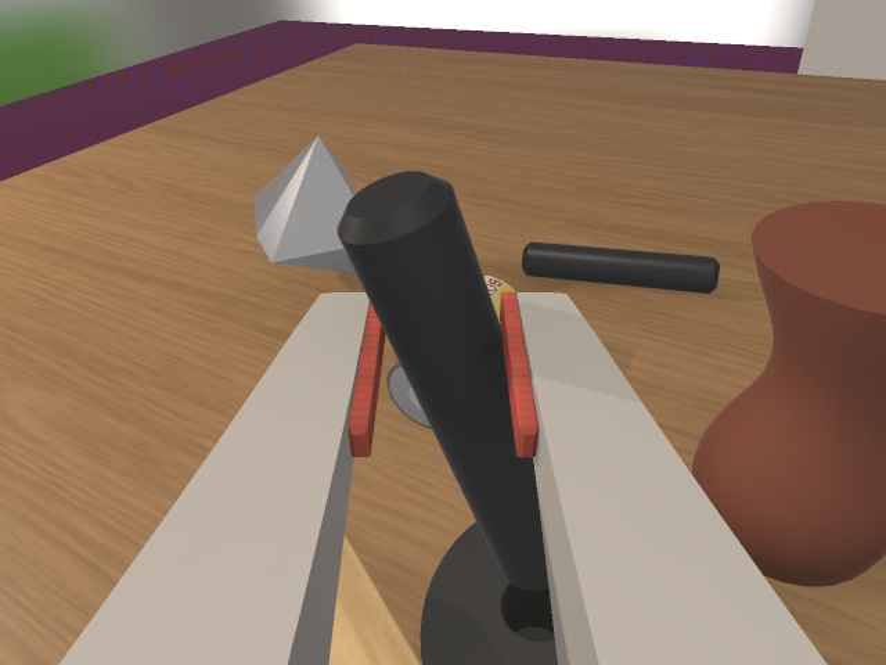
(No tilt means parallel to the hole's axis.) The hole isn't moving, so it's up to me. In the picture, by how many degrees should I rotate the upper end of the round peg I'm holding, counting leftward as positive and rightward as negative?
-14.0°

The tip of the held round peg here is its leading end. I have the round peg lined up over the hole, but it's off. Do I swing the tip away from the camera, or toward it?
Toward the camera.

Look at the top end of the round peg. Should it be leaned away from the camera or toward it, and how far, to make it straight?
Away from the camera, 3.4 degrees

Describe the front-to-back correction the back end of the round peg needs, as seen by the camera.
Leaning away from the camera

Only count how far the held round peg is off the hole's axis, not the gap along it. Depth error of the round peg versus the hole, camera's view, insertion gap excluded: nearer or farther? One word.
nearer
